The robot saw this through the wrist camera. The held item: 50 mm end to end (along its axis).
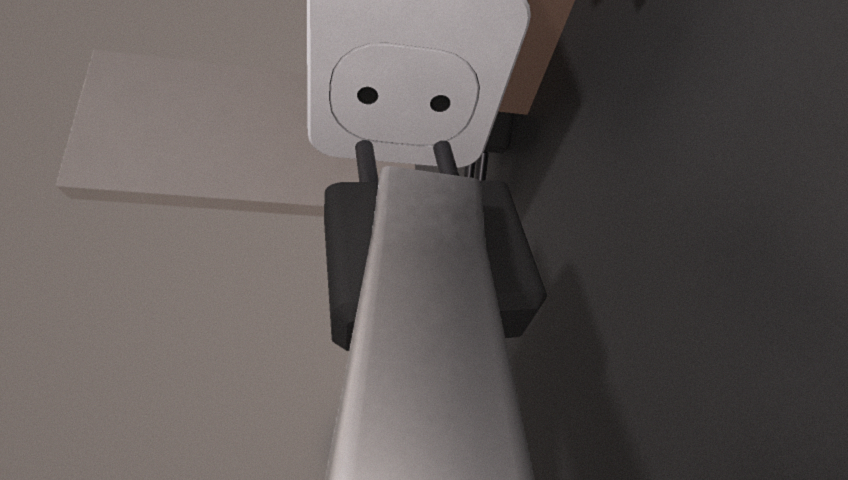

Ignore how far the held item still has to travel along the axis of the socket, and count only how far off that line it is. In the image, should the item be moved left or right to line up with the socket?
Right
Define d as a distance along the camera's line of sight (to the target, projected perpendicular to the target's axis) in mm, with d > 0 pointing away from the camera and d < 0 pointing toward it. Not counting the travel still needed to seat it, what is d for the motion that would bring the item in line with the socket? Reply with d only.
-1.1
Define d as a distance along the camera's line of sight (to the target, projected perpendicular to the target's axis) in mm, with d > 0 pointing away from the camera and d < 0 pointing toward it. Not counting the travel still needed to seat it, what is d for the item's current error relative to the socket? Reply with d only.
1.1
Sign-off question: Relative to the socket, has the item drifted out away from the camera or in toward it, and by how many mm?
Out away from the camera, 1.1 mm
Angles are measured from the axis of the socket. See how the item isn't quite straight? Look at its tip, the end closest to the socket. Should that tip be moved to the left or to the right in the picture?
Right
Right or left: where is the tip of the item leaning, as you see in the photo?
left
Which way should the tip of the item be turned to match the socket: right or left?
Right
